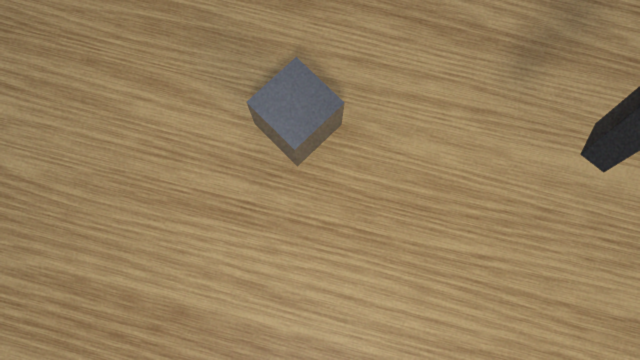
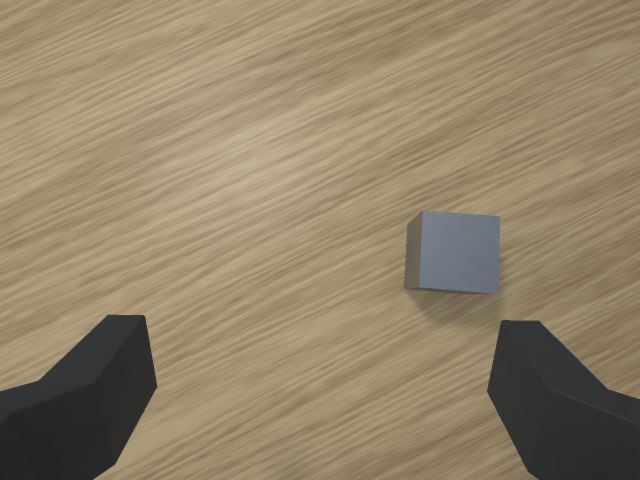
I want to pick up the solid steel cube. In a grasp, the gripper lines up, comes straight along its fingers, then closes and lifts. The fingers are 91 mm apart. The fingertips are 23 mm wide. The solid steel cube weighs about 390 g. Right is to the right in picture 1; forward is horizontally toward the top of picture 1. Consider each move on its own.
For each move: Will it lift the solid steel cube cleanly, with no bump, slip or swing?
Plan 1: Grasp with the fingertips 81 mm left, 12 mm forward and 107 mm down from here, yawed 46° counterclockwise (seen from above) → Yes.
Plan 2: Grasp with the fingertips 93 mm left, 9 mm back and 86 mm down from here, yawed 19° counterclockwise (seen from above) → No.
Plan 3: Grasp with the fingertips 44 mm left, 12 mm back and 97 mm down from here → No.
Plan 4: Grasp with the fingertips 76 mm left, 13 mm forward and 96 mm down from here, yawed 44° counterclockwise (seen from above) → Yes.
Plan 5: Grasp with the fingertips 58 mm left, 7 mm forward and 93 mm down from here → Yes.
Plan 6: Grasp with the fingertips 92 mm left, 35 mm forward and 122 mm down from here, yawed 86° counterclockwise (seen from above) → No.
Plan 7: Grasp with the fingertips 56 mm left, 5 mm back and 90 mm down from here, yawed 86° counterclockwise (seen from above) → Yes.
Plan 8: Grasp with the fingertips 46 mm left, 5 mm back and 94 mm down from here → No.
